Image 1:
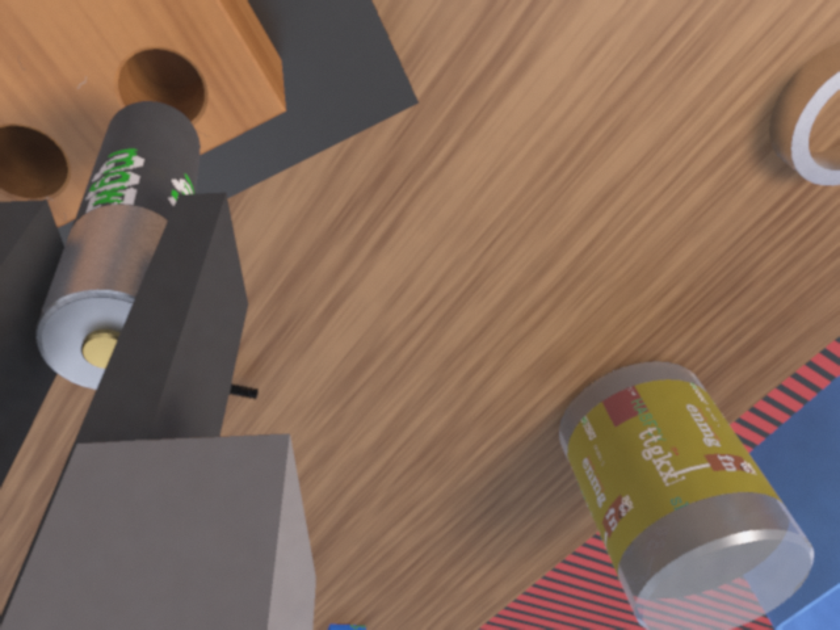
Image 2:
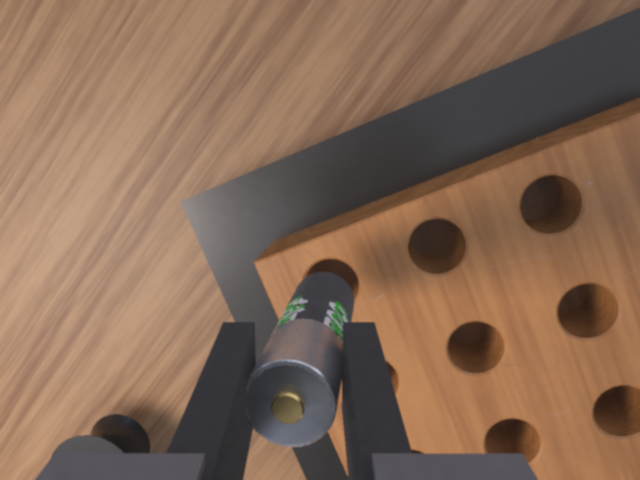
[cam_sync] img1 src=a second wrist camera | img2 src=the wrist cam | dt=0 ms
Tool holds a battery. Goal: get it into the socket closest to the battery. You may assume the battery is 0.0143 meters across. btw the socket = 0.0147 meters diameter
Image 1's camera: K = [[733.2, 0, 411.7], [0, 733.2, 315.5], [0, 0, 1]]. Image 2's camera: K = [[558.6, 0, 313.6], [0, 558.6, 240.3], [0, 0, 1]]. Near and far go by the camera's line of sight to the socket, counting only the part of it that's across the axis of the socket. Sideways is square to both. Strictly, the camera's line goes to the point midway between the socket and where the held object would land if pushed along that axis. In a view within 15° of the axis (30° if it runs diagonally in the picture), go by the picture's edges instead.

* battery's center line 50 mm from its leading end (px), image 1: (107, 345)
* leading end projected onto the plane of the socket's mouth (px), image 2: (331, 280)
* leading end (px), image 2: (324, 300)
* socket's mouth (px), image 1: (161, 91)
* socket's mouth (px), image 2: (331, 286)
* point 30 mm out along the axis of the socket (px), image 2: (318, 326)
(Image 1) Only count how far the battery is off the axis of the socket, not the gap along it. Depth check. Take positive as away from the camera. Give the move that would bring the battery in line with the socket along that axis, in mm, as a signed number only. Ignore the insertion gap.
-1
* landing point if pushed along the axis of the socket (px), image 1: (164, 100)
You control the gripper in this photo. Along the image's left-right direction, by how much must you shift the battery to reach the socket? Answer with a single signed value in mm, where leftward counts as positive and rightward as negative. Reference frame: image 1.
+1 mm
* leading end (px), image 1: (154, 143)
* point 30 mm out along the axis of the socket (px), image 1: (142, 170)
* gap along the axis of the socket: 17 mm
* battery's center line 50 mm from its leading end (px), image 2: (288, 405)
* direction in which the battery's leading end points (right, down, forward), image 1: [-0.17, -0.62, 0.77]
